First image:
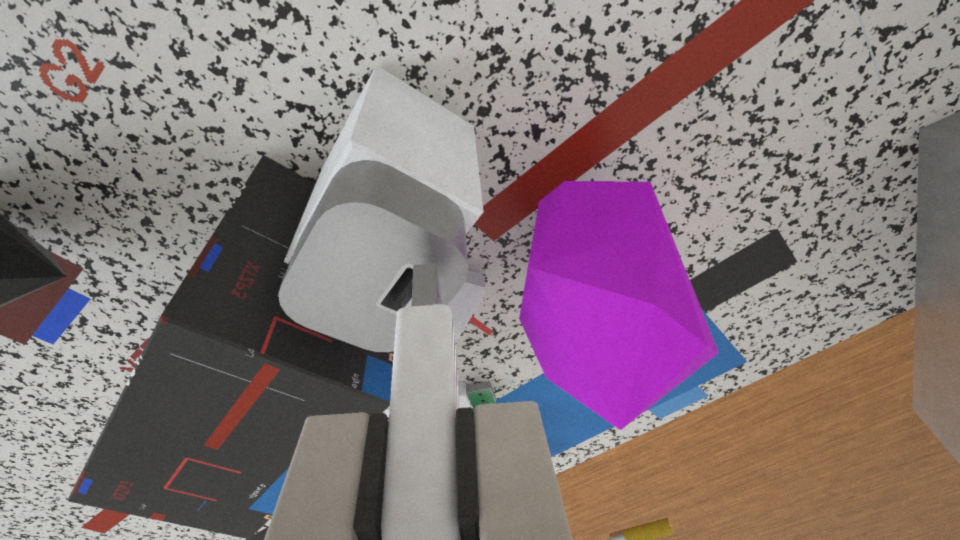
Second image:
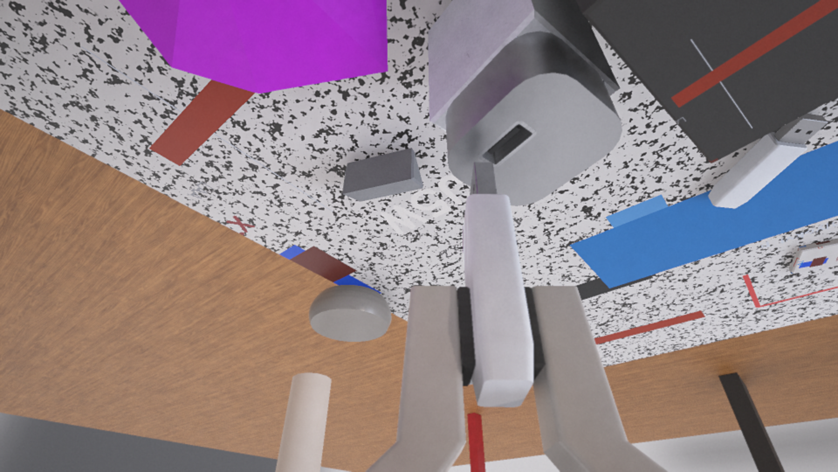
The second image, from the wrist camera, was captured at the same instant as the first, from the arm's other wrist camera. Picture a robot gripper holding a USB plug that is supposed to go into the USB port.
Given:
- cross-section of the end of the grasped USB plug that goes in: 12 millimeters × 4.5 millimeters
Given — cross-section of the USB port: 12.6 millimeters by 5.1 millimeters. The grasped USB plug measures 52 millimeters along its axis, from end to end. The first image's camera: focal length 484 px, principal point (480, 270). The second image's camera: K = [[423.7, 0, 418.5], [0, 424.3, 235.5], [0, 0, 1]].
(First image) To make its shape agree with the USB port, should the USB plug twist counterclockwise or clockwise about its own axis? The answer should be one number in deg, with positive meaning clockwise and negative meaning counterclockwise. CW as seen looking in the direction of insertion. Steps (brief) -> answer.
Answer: Across its tip, its midline runs from (417, 286) to (439, 285)
Matched to the USB port, that would run from (418, 281) to (438, 290)
So it's rolled about 37° counterclockwise
Answer: +37
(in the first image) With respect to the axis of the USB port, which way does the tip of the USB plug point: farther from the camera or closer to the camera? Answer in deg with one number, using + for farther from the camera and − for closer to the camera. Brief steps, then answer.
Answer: If it were straight, the USB plug would be seen about 41° from end-on
It's seen about 44° from end-on
Its back end leans 44 - 41 = 3° farther from the camera, so its tip points closer to the camera
Answer: -3
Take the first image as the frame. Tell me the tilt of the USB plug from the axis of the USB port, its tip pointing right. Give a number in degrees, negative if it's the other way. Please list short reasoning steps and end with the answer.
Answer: Tip at (428, 285)
30 mm back along its center line: (427, 424)
If it were straight, that would be at (423, 419)
The difference has a component of 4.5 px right
At about 6.69 px/mm, that's 4.5 / 6.69 = 0.7 mm
Its back end leans asin(0.7 / 30) = 1° that way, so its tip points left
Answer: -1
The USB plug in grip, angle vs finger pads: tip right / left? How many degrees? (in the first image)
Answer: Left, 1 degree
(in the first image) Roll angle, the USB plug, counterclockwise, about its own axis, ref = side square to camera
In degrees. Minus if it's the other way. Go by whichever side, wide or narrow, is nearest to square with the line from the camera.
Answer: +7
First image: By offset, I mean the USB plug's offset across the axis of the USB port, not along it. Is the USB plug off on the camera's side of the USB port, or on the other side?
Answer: the camera's side
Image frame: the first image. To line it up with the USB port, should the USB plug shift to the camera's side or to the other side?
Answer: the other side
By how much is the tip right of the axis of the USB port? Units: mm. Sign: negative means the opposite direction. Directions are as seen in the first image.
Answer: +5.0
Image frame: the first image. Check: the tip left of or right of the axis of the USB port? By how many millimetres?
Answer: Right, 5.0 mm
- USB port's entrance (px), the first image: (403, 290)
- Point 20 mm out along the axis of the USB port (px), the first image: (396, 364)
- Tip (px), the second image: (480, 180)
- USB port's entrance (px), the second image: (506, 145)
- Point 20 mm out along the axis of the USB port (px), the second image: (517, 207)
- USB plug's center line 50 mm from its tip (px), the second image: (502, 381)
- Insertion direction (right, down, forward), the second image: [0.00, -0.80, 0.60]
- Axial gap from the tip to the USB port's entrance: 5.9 mm
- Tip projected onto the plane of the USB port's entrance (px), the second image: (478, 163)
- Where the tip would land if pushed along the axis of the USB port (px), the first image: (429, 266)
